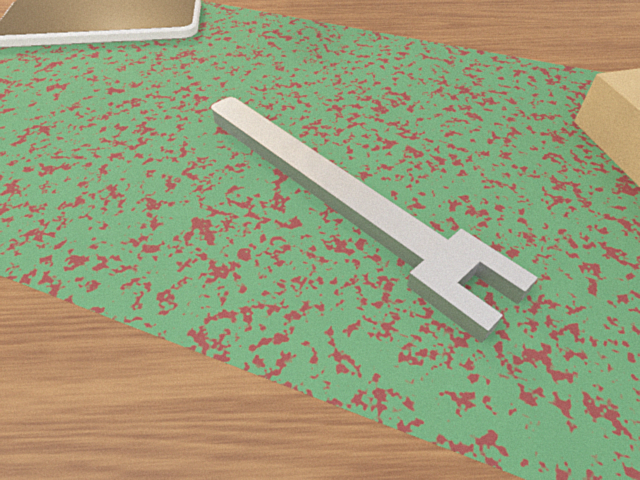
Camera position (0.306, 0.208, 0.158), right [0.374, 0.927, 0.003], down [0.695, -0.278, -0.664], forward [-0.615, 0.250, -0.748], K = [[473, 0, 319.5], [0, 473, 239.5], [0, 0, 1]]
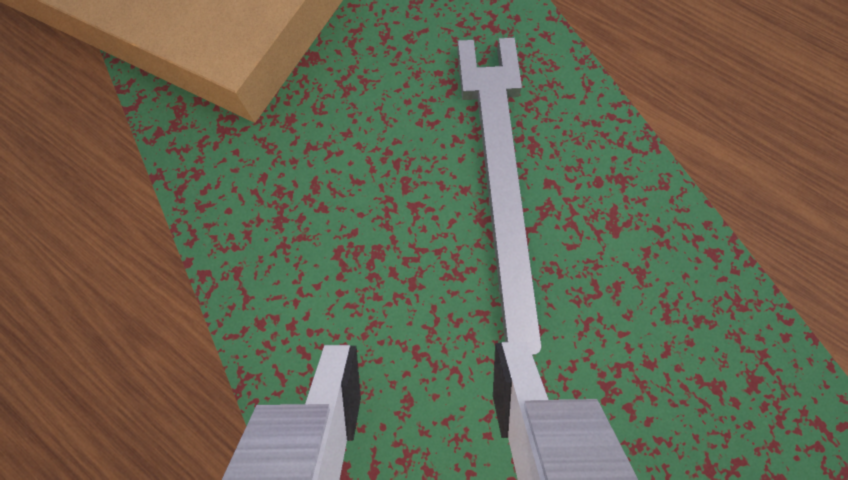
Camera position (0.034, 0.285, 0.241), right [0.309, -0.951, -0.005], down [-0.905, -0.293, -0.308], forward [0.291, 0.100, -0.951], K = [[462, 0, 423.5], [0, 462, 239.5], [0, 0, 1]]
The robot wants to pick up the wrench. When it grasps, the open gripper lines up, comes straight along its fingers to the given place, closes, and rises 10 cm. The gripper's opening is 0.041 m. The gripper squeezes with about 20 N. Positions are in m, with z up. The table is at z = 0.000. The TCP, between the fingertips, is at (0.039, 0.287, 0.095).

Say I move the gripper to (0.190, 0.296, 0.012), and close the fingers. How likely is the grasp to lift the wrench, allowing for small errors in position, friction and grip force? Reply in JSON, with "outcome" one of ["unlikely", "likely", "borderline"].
{"outcome": "likely"}

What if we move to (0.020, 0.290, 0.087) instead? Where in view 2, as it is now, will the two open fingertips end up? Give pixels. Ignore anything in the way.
(331, 429) and (463, 427)

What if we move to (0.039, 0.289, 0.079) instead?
(361, 372) and (482, 369)

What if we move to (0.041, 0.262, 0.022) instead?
(435, 391) and (526, 390)

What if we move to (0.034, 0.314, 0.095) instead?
(271, 361) and (404, 359)

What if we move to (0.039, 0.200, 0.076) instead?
(617, 459) and (743, 457)

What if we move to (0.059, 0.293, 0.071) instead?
(372, 316) and (483, 314)
